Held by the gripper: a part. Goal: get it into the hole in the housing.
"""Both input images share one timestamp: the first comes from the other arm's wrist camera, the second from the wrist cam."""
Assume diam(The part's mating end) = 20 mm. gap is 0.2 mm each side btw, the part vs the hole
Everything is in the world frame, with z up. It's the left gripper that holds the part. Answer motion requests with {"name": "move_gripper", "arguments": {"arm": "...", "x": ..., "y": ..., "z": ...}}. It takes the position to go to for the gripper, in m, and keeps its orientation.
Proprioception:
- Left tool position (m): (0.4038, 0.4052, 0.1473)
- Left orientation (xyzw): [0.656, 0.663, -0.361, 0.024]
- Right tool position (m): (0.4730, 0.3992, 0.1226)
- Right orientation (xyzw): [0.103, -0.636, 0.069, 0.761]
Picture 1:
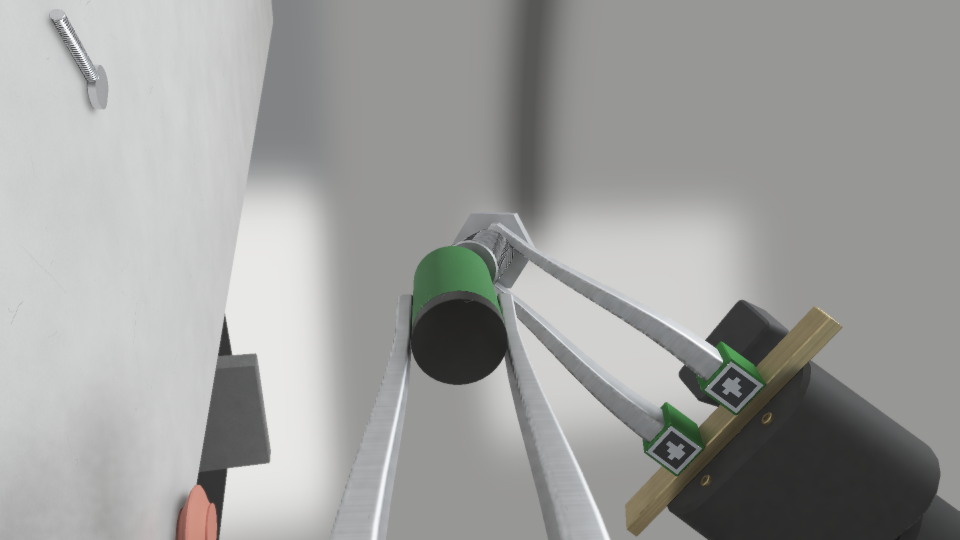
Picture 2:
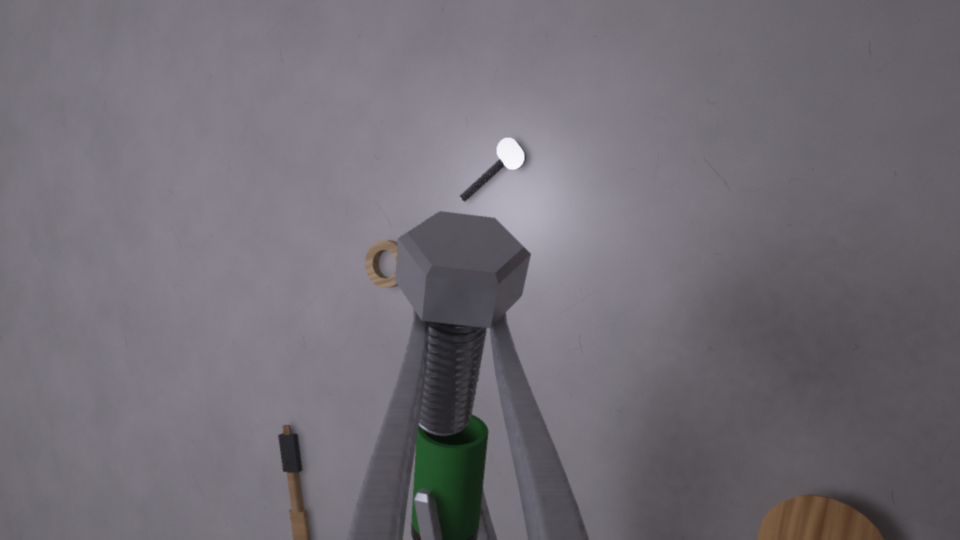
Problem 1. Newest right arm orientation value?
[0.103, -0.636, 0.069, 0.761]
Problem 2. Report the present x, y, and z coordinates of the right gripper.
(0.4730, 0.3992, 0.1226)
